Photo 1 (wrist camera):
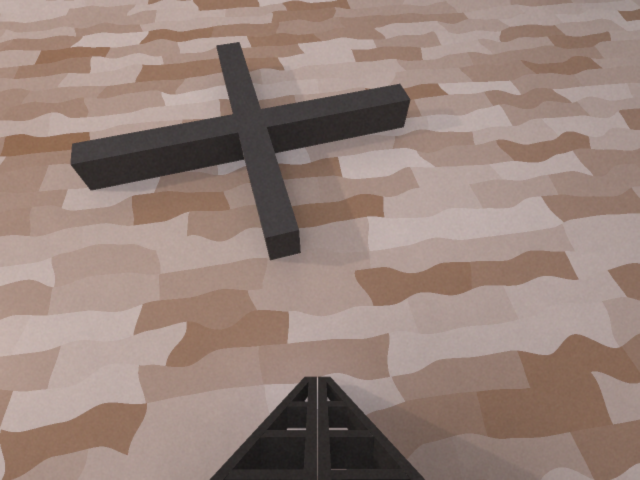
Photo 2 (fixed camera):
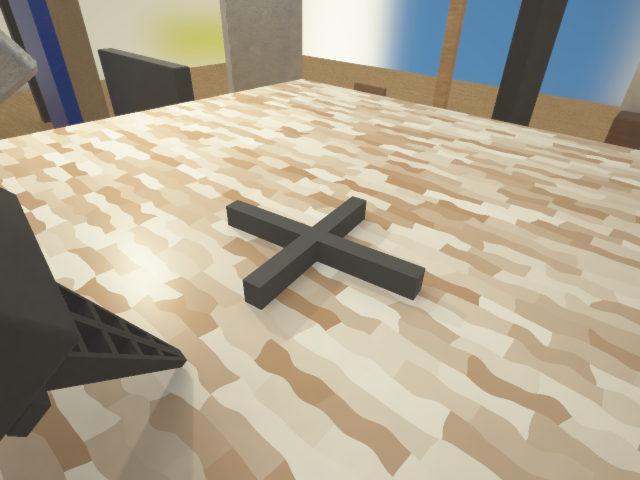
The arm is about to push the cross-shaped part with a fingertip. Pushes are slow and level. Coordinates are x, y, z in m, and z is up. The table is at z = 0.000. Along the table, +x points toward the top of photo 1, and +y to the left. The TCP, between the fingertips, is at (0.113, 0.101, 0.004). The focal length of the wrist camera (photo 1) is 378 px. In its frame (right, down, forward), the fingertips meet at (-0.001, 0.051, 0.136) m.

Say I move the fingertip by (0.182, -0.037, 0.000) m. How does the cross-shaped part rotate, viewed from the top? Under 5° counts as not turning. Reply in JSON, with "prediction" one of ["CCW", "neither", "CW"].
{"prediction": "CCW"}
